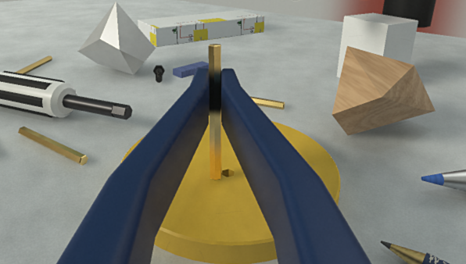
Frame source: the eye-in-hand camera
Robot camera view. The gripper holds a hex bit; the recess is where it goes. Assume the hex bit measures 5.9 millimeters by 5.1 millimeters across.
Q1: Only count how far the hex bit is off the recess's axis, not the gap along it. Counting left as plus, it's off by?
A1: 5.7 mm
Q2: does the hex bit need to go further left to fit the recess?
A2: no
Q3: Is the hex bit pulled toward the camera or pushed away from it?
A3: pulled
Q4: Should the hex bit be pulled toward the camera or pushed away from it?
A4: pushed
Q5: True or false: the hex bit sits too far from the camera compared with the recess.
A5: False
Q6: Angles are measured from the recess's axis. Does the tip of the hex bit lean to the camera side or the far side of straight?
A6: It leans to the camera side, by 5°.
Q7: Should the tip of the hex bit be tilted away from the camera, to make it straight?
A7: Yes
